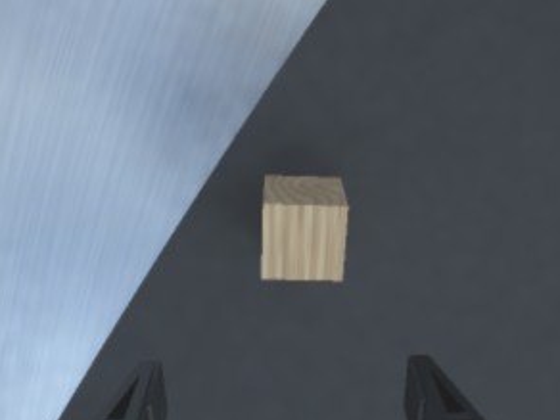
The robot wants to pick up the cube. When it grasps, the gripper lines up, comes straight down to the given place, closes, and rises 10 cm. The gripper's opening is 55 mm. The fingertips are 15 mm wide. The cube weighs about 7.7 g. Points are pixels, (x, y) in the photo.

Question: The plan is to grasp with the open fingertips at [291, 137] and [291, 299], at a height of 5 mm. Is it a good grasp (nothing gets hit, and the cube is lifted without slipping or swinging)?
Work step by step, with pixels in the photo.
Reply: Way in: clear.
The fingers overlap it by 19 mm from their tips.
Width at the pads: 23 mm
Once gripped, the pads press on it head-on.
Weight: about 7.7 g
Center of mass: [302, 226], 3 mm horizontally from the middle of where it's gripped
The pads can hold that.
Answer: Yes
